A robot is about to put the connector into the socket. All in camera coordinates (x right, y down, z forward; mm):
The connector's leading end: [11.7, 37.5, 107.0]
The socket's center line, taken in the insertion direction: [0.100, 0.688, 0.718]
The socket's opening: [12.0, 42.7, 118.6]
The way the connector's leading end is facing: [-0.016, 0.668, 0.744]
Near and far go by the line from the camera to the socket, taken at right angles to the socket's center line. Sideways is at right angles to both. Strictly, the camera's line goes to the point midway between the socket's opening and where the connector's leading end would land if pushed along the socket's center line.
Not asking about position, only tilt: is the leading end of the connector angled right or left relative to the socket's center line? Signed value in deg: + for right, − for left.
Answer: -6.7
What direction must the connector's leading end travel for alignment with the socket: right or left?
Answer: Left
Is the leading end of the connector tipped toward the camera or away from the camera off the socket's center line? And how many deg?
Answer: Away, 1.8°
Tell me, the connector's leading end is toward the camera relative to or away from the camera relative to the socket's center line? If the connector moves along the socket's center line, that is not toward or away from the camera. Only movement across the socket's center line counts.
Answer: Toward
